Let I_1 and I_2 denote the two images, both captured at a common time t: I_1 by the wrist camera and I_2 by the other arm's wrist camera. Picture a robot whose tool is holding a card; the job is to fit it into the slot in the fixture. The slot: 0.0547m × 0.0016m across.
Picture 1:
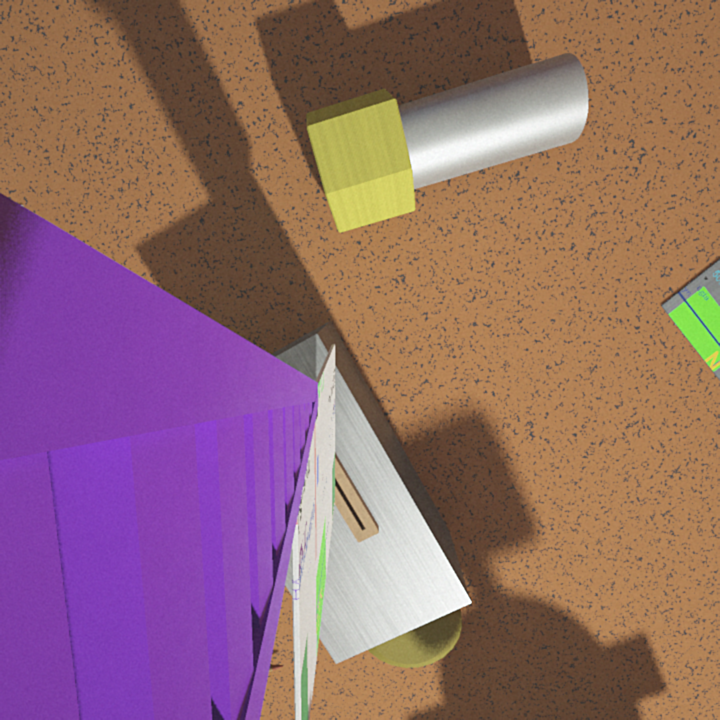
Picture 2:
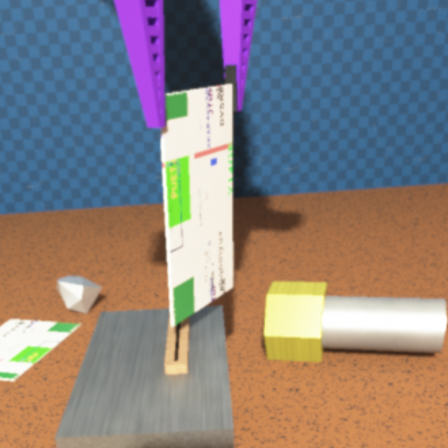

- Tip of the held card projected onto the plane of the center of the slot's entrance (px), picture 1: (335, 418)
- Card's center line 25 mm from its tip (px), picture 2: (202, 249)
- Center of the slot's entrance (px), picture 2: (177, 334)
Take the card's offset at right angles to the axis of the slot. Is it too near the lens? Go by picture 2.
No
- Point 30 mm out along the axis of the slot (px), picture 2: (172, 265)
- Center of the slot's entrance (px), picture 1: (327, 468)
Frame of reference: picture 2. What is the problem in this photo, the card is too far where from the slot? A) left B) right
B
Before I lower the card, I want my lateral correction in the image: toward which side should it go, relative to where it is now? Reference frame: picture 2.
The left.
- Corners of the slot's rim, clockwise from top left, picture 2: (177, 312), (181, 312), (178, 360), (174, 360)
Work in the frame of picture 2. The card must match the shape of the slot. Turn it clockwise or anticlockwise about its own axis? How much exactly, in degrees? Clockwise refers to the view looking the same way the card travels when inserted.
30° anticlockwise
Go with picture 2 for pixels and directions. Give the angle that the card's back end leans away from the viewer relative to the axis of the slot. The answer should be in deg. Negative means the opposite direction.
-1
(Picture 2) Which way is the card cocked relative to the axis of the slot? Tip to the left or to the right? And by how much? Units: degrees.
2° left
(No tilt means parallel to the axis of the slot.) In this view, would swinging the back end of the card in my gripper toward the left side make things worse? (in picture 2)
No
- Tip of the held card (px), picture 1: (333, 424)
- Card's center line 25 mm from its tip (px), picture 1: (328, 453)
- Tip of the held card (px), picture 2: (204, 305)
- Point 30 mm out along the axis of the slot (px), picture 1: (316, 512)
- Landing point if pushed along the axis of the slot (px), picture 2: (204, 320)
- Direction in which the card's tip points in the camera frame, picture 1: [0.00, -0.18, 0.98]
